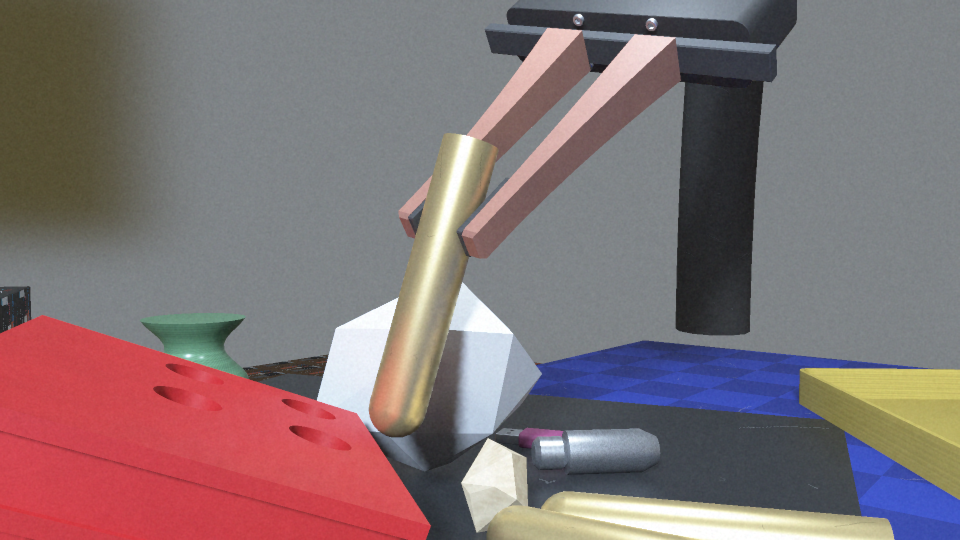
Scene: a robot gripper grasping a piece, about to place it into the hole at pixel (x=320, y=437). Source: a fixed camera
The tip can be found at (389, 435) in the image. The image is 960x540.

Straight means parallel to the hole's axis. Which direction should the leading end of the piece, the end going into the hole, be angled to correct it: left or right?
left
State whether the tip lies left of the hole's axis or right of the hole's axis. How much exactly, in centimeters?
2.1 cm right
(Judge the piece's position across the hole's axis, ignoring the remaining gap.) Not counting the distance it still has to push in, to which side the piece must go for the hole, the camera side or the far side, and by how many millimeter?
To the camera side, 27 mm.
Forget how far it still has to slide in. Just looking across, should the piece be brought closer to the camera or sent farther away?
closer
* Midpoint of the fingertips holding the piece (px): (438, 237)
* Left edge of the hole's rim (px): (289, 426)
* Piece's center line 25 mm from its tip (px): (409, 364)
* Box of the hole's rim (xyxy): [288, 425, 351, 450]
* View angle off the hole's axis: 78°
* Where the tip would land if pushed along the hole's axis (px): (387, 443)
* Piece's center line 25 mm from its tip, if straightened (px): (415, 366)
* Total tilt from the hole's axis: 5°
